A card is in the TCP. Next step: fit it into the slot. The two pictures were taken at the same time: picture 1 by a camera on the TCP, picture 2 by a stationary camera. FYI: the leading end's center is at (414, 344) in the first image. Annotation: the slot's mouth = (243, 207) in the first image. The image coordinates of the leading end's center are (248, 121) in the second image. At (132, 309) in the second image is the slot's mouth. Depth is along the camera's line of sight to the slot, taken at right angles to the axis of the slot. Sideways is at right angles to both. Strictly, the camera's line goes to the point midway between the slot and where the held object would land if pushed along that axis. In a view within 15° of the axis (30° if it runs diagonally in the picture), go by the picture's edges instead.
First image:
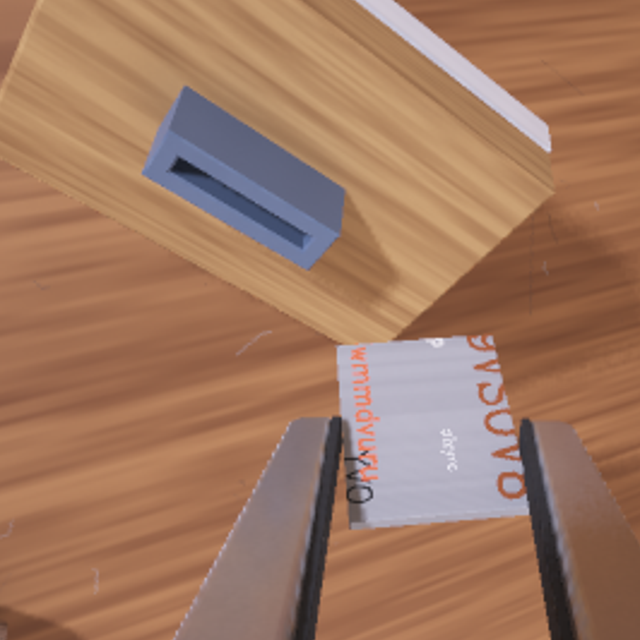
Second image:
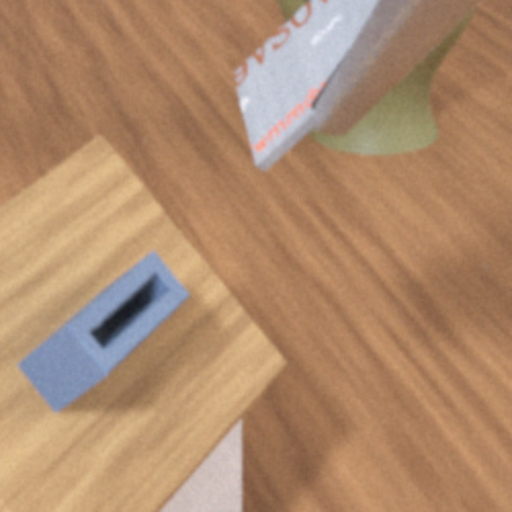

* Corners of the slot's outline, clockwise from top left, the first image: (178, 158), (312, 239), (301, 251), (169, 172)
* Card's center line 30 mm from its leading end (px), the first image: (438, 506)
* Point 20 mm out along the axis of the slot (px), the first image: (224, 287)
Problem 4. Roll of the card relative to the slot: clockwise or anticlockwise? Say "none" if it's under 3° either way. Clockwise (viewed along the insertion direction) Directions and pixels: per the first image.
Anticlockwise
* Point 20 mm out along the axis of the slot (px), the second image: (211, 249)
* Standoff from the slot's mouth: 24.5 mm
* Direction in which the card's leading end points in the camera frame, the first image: [-0.10, -0.79, 0.61]
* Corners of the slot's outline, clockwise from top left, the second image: (91, 332), (158, 272), (170, 287), (104, 348)
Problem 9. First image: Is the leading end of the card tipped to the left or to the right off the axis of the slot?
Left
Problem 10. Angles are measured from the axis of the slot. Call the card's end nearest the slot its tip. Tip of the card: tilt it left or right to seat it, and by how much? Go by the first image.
Right by 7.0°
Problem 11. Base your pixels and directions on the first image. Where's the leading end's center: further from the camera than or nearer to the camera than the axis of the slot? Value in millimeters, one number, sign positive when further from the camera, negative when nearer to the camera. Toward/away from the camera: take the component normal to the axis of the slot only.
2.2
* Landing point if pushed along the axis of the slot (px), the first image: (415, 243)
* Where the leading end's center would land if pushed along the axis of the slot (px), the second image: (156, 195)
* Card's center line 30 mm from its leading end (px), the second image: (369, 8)
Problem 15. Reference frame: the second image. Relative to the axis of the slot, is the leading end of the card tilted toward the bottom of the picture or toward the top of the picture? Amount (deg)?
Down, 4.0°
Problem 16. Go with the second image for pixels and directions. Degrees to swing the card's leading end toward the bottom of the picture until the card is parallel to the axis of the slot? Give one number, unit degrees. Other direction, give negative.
-4.0
